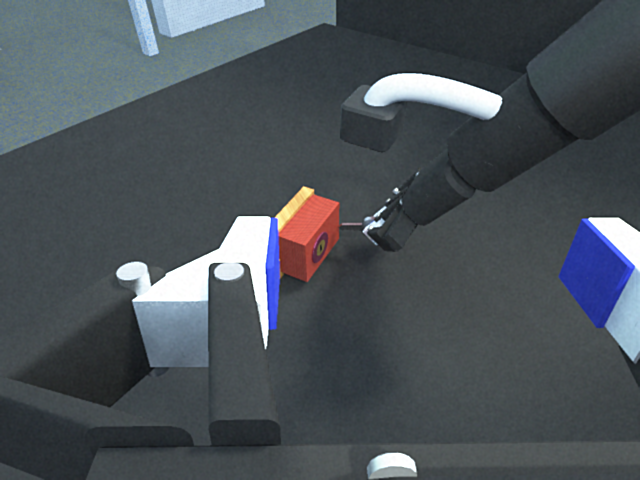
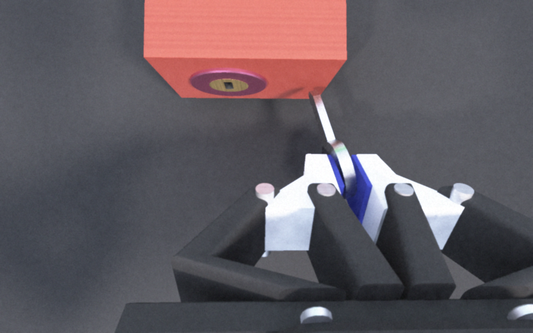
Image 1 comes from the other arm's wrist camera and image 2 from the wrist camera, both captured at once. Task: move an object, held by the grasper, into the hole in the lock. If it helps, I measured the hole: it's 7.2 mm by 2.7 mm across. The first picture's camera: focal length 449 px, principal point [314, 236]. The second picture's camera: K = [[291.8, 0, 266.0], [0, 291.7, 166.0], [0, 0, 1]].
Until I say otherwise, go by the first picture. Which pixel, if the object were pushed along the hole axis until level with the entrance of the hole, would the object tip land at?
[337, 226]
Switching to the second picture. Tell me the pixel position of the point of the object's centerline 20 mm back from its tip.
[330, 147]
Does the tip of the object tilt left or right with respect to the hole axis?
Left
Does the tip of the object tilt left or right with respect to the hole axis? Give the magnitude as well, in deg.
15.7 degrees left
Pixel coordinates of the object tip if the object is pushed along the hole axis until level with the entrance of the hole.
[312, 87]
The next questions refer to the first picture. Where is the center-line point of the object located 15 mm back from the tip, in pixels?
[357, 227]
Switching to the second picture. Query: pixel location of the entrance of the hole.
[228, 85]
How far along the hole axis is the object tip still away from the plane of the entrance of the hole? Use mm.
1.6 mm
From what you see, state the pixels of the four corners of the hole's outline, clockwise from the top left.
[223, 82], [232, 82], [233, 89], [226, 89]
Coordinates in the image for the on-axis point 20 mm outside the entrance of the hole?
[228, 145]
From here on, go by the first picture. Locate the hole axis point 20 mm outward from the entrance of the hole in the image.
[344, 256]
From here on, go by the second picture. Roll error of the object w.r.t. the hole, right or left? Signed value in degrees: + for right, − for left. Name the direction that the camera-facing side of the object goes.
0.0
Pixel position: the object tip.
[312, 91]
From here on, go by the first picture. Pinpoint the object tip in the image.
[339, 227]
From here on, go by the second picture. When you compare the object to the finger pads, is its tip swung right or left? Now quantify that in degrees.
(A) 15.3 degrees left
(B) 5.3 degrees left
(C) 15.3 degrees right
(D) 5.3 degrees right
A
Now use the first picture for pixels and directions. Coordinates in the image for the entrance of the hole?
[320, 247]
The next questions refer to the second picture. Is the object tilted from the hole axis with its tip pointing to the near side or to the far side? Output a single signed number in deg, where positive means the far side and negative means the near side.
8.7
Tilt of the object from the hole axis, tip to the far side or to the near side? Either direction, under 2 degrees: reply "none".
Far side
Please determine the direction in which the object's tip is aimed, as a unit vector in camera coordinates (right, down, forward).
[-0.27, -0.94, 0.19]
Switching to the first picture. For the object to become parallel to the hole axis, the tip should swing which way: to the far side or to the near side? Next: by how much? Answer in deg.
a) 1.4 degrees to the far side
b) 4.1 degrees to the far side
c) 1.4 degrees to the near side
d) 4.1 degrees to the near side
b
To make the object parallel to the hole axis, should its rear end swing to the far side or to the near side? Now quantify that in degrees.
4.1 degrees to the near side
